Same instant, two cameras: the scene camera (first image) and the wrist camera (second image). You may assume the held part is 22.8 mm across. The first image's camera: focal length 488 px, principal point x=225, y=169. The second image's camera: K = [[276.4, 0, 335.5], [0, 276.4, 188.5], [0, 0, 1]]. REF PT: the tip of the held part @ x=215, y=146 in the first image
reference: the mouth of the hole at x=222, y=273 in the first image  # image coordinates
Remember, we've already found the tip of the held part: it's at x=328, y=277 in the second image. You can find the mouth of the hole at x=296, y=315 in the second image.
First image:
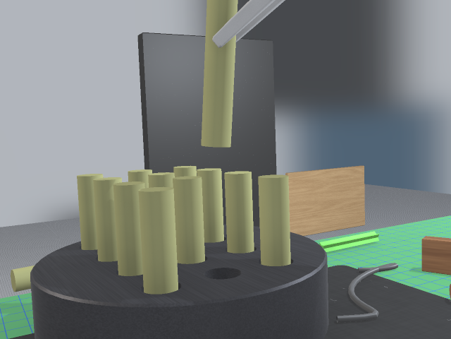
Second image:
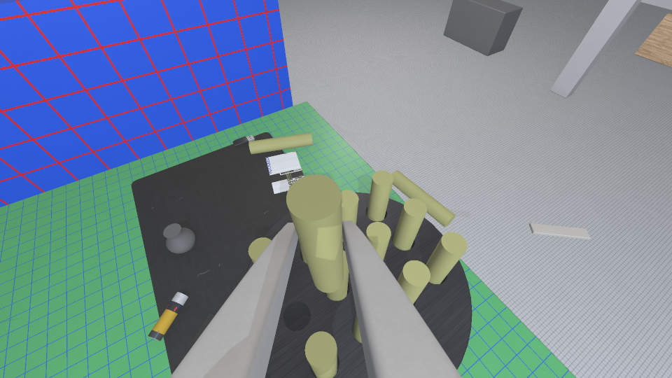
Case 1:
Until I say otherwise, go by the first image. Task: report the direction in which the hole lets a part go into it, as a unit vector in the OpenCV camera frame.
[0.04, 1.00, 0.09]
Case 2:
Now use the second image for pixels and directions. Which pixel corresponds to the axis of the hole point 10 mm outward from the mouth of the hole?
x=295, y=313
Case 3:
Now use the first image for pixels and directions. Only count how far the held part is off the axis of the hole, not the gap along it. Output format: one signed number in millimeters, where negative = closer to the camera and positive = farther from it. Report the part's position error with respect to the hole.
33
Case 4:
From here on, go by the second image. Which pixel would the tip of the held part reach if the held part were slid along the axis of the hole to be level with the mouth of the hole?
x=330, y=311
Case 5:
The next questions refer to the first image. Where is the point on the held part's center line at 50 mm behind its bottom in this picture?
x=218, y=79
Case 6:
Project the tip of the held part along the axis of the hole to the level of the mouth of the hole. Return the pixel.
x=220, y=260
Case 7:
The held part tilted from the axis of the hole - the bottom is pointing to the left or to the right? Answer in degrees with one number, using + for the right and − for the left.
-5
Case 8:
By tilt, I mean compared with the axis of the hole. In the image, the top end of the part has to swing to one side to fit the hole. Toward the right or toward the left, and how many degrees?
Toward the left, 5°
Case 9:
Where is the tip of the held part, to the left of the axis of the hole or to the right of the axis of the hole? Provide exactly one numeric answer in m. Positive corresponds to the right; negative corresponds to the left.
-0.001
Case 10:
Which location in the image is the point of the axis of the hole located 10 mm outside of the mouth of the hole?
x=222, y=259
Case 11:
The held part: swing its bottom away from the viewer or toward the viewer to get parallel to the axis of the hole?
Toward
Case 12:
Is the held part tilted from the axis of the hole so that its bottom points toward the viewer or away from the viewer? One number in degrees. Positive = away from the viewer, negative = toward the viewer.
2
